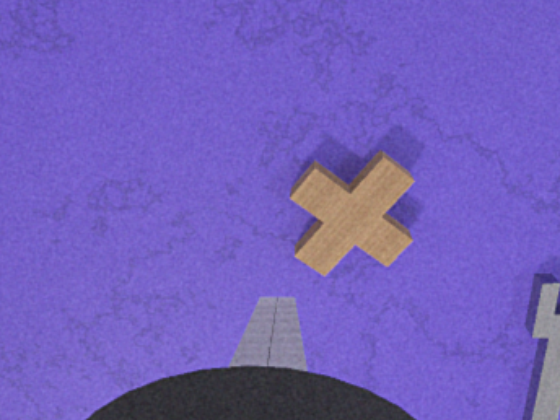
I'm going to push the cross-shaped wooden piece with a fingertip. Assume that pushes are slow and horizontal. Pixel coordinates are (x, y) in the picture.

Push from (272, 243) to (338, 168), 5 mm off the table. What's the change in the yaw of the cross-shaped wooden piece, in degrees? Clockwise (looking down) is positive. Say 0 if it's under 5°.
42
